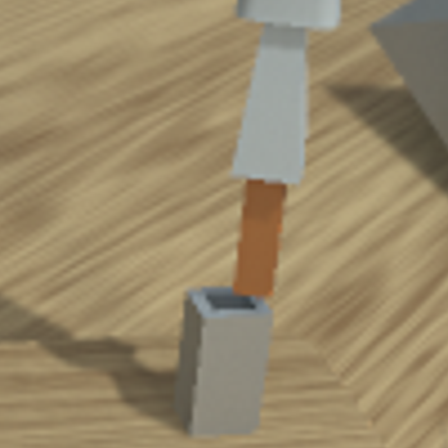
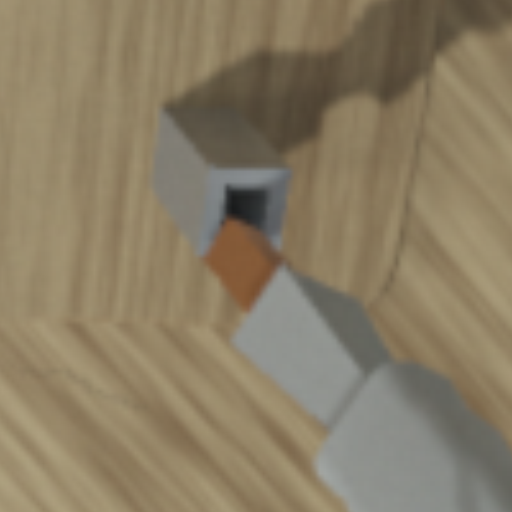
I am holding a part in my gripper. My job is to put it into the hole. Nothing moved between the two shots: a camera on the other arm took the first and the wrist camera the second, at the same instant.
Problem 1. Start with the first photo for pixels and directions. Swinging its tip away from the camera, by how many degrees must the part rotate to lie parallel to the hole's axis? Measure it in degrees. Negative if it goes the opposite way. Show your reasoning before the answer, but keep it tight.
Tip at (253, 290)
20 mm back along its center line: (275, 108)
If it were straight, that would be at (277, 111)
The difference has a component of 3.0 px away from the camera
At about 3.78 px/mm, that's 3.0 / 3.78 = 0.8 mm
Its rear end leans asin(0.8 / 20) = 2° that way, so its tip points towards the camera
So: 2
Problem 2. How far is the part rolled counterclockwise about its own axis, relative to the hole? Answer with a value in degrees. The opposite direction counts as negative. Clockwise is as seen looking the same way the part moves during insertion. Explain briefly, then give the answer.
Across its tip, its midline runs from (234, 287) to (272, 293)
Matched to the hole, that would run from (234, 291) to (271, 289)
So it's rolled about 25° clockwise
So: -25
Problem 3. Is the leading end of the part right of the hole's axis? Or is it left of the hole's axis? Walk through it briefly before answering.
Tip at (253, 290), hole at (229, 301)
Gap along the axis ≈ 1.9 mm
Pushed straight in, it lands at (251, 306)
Its miss has a component of 22.2 px right
Scale that way ≈ 9.58 px/mm
Offset = 22.2 / 9.58 = 2.3 mm
So: right
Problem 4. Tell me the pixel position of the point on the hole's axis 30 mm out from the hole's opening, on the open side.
(263, 27)
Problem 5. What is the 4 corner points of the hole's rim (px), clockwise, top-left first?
(203, 294), (245, 292), (255, 308), (213, 310)
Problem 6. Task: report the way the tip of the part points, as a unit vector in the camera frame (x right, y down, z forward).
[-0.08, 0.88, 0.46]
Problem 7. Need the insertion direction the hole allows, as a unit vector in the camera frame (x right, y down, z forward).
[-0.08, 0.86, 0.50]
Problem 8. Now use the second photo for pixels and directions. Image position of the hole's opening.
(244, 212)
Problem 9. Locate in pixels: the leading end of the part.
(230, 243)
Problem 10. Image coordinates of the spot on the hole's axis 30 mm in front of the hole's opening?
(387, 391)
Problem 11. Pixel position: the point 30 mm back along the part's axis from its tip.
(389, 434)
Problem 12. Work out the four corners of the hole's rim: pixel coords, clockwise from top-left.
(226, 185), (270, 186), (262, 239), (218, 238)
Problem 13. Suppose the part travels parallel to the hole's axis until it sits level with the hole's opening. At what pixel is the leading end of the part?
(223, 234)
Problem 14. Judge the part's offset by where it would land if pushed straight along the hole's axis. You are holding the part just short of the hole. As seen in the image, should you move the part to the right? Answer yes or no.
Yes
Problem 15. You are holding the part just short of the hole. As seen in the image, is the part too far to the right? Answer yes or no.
No
